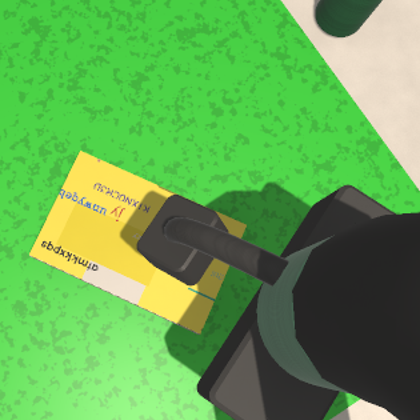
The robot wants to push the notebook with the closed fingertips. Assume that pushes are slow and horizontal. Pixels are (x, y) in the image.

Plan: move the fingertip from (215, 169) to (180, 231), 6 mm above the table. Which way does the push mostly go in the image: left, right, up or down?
down

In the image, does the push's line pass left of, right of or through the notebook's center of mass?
Right of it

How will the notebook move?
It slides, and turns clockwise by about 15° (seen from above).
